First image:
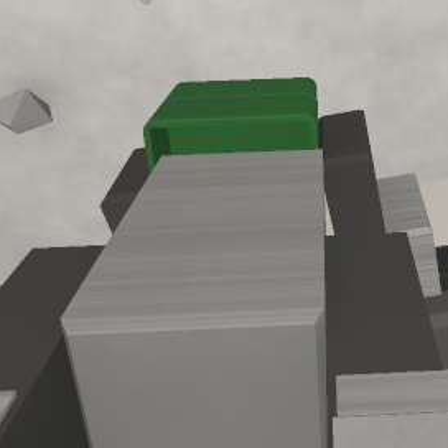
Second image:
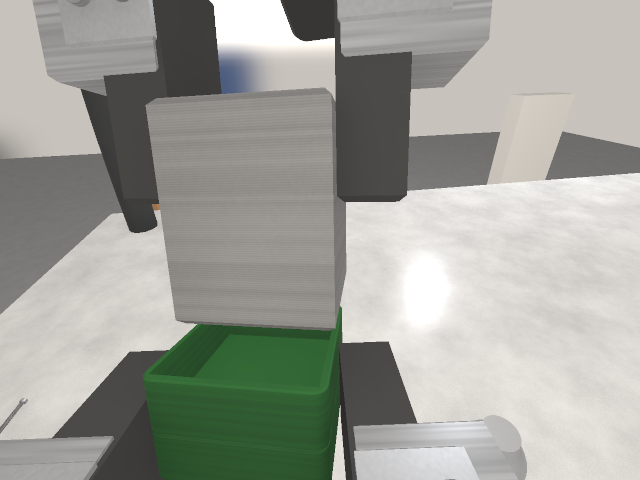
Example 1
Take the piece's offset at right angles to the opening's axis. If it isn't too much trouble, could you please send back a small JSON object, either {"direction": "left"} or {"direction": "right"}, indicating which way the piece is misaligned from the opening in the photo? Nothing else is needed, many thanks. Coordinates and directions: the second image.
{"direction": "right"}
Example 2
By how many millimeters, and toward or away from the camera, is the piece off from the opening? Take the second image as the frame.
0.9 mm toward the camera.
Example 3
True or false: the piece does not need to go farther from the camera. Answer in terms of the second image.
False
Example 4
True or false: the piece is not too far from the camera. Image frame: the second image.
True
